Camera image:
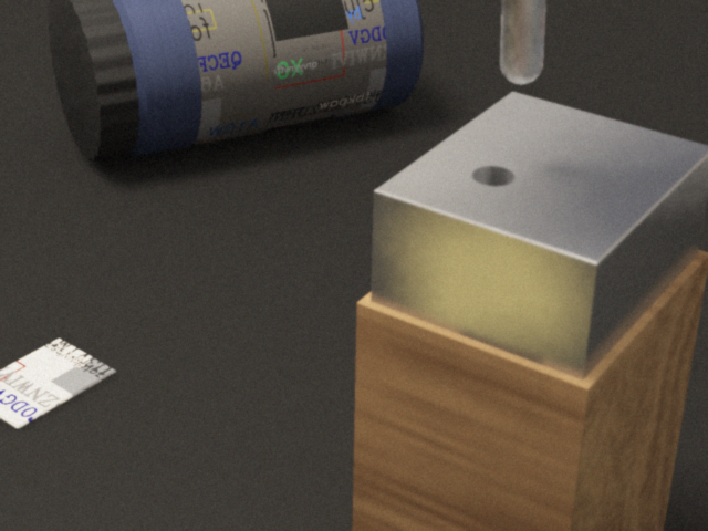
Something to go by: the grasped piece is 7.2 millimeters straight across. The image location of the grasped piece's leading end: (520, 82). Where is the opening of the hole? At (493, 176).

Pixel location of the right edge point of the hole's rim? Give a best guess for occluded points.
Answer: (515, 177)

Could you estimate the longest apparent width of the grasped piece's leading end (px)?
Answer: 20

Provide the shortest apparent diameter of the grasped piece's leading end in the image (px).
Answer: 8

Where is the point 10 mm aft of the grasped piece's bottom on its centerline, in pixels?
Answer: (523, 26)

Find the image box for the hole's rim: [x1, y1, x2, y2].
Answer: [472, 166, 514, 186]

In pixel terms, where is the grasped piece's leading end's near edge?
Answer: (520, 86)

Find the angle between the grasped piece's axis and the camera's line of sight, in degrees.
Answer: 65

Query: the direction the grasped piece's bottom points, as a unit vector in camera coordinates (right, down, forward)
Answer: [0.03, 0.84, 0.54]

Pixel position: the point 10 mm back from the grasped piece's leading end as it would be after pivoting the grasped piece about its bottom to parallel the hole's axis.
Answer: (525, 26)

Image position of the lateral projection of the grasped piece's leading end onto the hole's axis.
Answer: (500, 88)

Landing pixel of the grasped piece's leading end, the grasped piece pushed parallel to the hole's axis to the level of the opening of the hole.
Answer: (513, 168)

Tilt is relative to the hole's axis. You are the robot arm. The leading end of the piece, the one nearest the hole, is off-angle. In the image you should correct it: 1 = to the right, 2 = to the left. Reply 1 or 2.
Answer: 2

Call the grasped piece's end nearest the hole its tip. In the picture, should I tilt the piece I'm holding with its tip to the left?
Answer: Yes

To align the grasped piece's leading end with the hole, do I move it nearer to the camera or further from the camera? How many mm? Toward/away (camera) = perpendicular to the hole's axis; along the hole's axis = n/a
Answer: 3.3 mm nearer

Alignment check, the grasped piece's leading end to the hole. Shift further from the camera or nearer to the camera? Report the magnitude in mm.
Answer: 3.3 mm nearer
